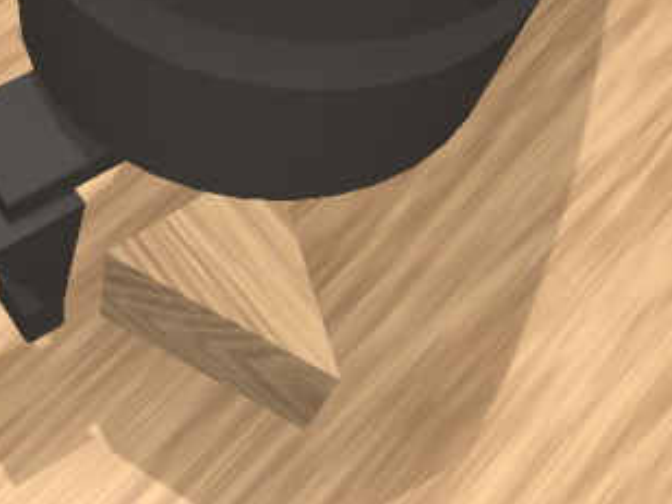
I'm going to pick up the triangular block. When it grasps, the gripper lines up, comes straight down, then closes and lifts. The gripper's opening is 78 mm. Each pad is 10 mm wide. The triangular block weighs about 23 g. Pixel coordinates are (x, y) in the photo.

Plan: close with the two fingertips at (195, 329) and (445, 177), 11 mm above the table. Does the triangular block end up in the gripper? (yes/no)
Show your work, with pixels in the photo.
Way in: a finger hits the triangular block at (218, 314).
Answer: no
